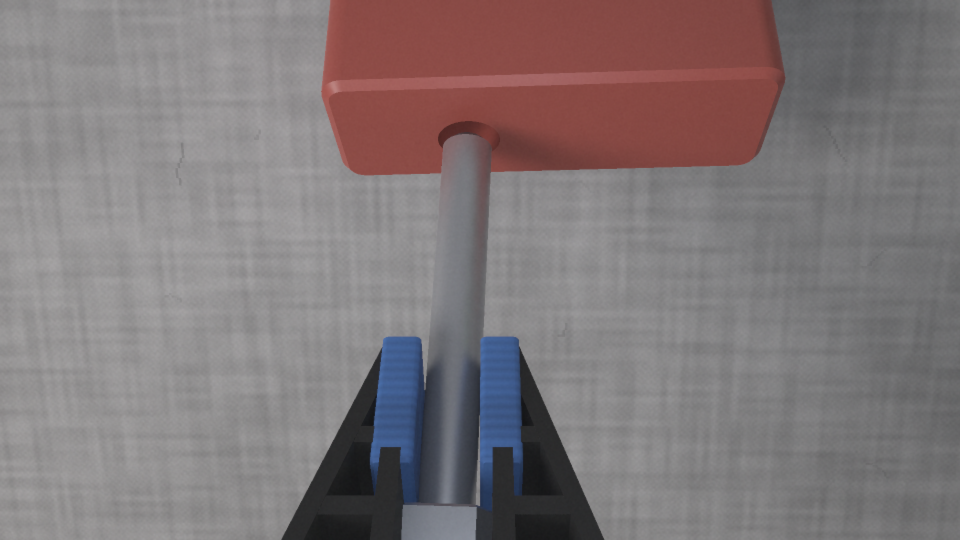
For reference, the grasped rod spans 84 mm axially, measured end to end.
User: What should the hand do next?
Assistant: Tilt the grasped rod's tail end 2° right, pivoting on its tip. Shift the grasped rod 2.7 mm farther from the camera. Then push it straight in.

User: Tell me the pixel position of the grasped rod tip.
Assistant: (467, 141)

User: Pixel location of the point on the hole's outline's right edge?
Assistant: (499, 140)

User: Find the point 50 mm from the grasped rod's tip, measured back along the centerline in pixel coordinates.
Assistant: (452, 395)

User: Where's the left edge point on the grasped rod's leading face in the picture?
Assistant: (452, 140)

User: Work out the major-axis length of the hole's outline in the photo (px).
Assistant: 62 px

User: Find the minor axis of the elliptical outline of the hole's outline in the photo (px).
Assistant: 36 px

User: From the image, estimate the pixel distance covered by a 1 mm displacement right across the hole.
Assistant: 5.3

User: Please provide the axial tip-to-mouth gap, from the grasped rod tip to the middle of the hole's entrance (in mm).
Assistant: 2.3 mm

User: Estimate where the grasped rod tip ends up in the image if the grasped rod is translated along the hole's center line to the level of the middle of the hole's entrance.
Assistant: (468, 131)

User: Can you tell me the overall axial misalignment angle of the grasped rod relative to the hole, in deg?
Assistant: 2°
